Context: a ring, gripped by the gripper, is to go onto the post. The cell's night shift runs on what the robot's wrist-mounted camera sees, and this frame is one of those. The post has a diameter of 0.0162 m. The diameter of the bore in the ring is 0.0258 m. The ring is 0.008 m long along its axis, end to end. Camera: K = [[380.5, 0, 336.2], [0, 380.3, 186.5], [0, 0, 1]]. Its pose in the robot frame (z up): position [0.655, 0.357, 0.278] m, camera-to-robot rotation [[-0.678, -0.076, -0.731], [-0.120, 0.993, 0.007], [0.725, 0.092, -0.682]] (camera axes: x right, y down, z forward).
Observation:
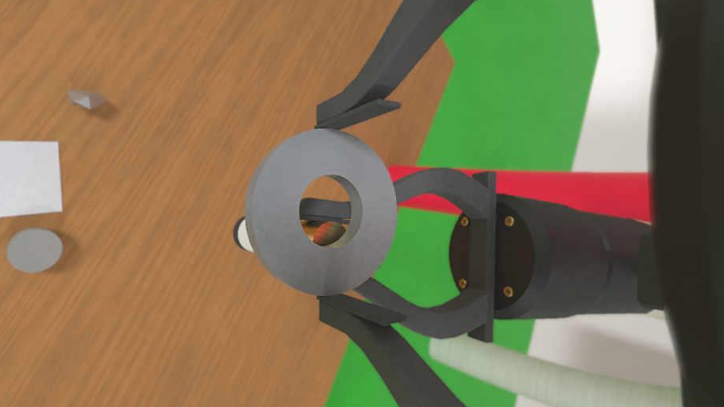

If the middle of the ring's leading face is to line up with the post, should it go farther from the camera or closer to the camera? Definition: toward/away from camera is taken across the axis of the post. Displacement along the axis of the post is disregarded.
Farther
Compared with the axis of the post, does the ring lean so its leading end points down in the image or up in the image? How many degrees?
Up, 1 degree
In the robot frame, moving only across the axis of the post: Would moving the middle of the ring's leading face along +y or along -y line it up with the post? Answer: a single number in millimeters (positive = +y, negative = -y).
+11
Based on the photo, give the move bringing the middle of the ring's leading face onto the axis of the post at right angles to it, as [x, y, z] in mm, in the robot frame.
[-6.2, 11.5, 3.4]
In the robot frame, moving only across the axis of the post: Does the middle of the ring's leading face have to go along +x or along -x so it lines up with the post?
-x
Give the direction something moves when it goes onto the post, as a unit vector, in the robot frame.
[-0.28, 0.13, -0.95]
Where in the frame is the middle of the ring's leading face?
(322, 211)
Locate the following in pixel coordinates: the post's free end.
(331, 242)
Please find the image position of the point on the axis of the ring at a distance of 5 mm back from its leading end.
(328, 211)
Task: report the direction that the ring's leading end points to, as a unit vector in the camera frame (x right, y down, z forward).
[-0.52, 0.05, 0.86]
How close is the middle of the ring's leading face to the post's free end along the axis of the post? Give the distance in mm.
4 mm
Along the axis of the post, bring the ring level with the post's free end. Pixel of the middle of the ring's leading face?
(317, 211)
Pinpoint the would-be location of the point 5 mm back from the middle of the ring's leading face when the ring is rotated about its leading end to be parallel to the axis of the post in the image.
(328, 210)
